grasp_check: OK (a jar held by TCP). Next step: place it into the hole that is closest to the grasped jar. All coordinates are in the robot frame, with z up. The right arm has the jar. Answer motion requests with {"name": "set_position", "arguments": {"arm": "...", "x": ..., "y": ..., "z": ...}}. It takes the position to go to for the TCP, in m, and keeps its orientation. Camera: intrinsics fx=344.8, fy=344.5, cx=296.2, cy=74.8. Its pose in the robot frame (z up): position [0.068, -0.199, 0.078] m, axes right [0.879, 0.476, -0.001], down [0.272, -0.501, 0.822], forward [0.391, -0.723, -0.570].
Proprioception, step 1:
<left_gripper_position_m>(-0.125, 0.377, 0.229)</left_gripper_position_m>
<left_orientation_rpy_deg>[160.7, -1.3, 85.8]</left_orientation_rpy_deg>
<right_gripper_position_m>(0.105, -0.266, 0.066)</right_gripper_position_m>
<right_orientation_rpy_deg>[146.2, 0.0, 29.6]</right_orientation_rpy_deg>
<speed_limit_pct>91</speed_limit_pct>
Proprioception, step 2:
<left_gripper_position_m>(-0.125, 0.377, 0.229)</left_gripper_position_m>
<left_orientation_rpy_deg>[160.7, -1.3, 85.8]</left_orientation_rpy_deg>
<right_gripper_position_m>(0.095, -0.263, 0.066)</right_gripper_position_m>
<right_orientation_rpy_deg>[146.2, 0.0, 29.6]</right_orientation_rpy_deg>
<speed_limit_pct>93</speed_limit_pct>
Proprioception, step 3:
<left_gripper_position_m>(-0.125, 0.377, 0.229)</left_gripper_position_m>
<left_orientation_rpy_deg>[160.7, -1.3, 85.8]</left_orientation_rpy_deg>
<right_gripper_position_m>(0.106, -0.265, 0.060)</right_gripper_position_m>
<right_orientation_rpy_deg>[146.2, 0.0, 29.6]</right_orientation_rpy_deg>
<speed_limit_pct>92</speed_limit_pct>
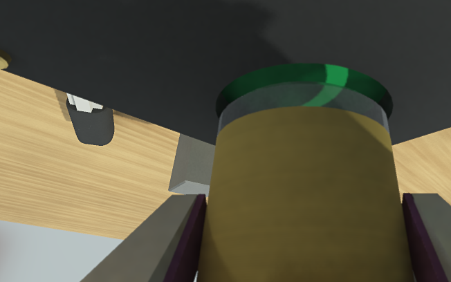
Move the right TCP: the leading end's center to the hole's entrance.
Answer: {"name": "set_position", "arguments": {"arm": "right", "x": 0.106, "y": -0.265, "z": 0.058}}
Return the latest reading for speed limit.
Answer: 92%
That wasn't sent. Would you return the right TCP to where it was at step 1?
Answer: {"name": "set_position", "arguments": {"arm": "right", "x": 0.105, "y": -0.266, "z": 0.066}}
